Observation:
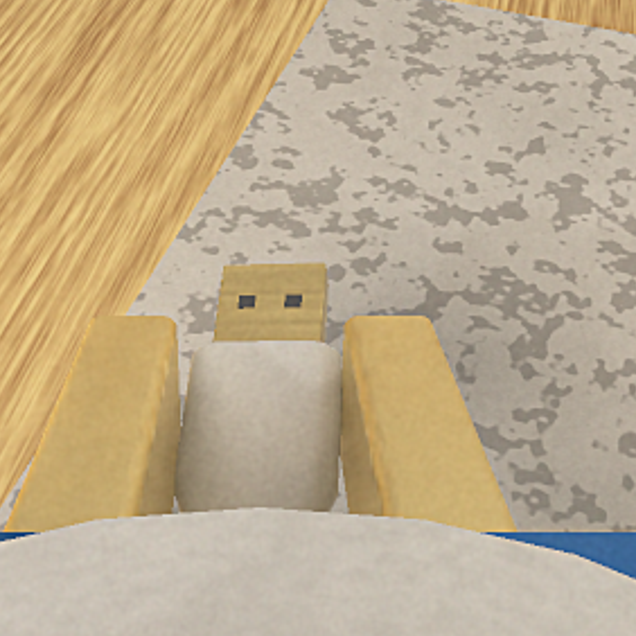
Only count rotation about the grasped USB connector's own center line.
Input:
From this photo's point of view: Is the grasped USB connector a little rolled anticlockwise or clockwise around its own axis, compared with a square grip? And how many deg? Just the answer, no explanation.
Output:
8.2° anticlockwise
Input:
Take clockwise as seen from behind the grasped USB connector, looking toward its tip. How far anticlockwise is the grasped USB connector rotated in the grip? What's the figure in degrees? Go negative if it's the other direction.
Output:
8.2
